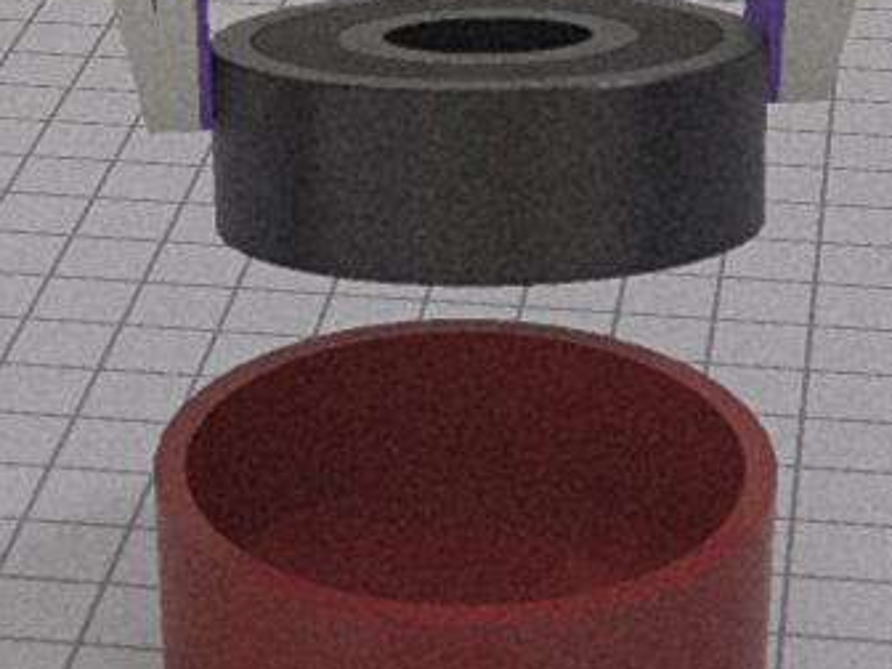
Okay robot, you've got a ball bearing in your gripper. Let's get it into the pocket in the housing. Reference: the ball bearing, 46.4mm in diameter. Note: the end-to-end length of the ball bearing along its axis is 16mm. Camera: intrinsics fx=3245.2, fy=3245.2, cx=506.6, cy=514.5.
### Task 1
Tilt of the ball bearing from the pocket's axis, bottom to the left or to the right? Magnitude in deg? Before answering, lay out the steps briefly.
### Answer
Bottom at (490, 217)
10 mm back along its center line: (488, 101)
If it were straight, that would be at (491, 108)
The difference has a component of 2.7 px to the left
At about 12.01 px/mm, that's 2.7 / 12.01 = 0.2 mm
Its rear end leans asin(0.2 / 10) = 1° that way, so its bottom points to the right
So: Right, 1 degree
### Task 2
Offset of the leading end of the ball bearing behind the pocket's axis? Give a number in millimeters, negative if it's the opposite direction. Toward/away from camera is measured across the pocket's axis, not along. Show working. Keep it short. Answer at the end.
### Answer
Bottom at (490, 217), pocket at (465, 458)
Gap along the axis ≈ 15.7 mm
Pushed straight in, it lands at (488, 382)
Its miss has a component of 75.7 px away from the viewer
Scale that way ≈ 5.6 px/mm
Offset = 75.7 / 5.6 = 13.5 mm
So: 13.5
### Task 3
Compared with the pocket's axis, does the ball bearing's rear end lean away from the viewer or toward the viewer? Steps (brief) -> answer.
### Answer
Bottom at (490, 217)
10 mm back along its center line: (488, 101)
If it were straight, that would be at (491, 108)
The difference has a component of 9.4 px away from the viewer
At about 4.72 px/mm, that's 9.4 / 4.72 = 2.0 mm
Its rear end leans asin(2.0 / 10) = 12° that way, so its bottom points toward the viewer
So: Away
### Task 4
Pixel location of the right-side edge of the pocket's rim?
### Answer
(745, 460)
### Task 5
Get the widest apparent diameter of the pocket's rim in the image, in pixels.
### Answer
560 px
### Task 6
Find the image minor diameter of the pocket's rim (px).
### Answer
273 px
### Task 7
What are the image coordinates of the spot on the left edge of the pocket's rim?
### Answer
(185, 456)
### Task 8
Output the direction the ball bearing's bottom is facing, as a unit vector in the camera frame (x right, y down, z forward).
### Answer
[0.01, 0.95, 0.32]
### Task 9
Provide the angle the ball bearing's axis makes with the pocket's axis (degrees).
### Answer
12 degrees
